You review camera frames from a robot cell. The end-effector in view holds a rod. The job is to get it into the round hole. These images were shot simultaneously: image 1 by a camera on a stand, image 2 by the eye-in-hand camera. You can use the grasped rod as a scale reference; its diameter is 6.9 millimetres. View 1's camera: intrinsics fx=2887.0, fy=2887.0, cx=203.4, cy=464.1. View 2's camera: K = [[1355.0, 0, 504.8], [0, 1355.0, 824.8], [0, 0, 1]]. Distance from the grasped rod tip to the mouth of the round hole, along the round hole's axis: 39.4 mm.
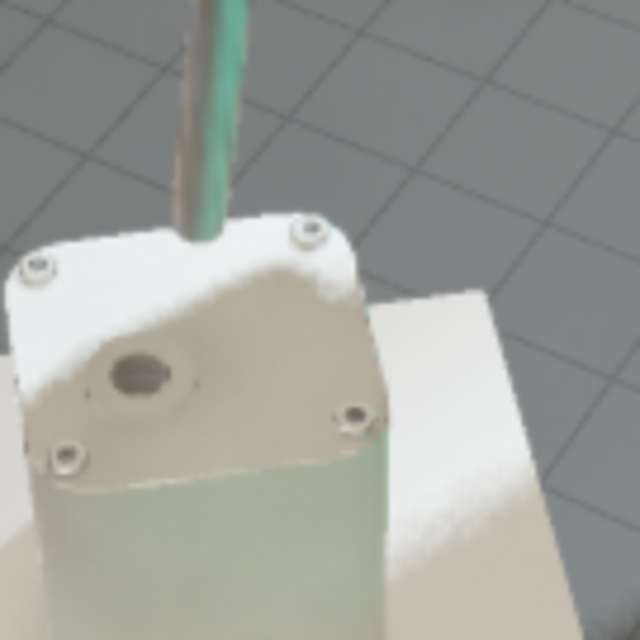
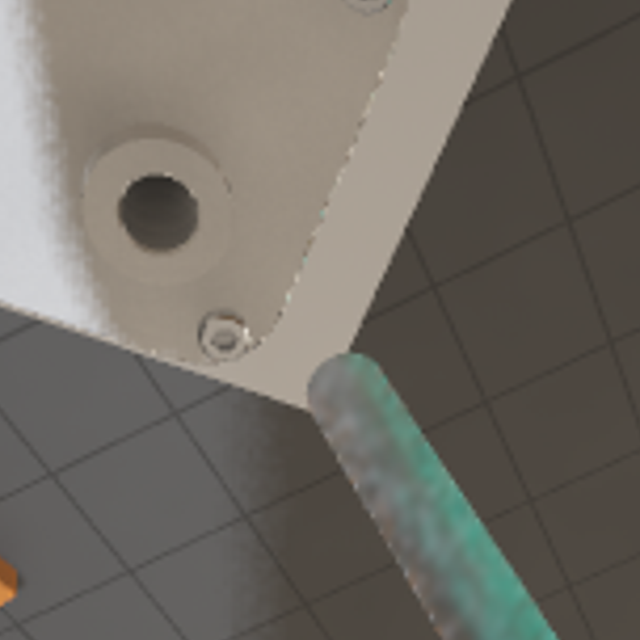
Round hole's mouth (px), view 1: (139, 373)
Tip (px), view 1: (198, 222)
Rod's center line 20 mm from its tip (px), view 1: (208, 122)
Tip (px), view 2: (345, 390)
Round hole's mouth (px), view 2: (159, 215)
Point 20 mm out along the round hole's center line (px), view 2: (173, 313)
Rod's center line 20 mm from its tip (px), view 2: (428, 524)
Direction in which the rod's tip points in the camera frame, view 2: [-0.39, -0.70, 0.60]
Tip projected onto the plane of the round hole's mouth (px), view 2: (287, 184)
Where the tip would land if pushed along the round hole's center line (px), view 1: (208, 425)
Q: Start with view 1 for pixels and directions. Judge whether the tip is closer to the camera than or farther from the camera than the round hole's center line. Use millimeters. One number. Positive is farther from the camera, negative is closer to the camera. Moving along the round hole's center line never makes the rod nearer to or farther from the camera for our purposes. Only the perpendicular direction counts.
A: -10.1
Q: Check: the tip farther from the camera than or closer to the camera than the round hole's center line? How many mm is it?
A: 10.1 mm closer
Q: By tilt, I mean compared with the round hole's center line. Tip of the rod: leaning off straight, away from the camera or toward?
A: Away
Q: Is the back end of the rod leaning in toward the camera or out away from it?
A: toward
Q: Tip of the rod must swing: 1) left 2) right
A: 2
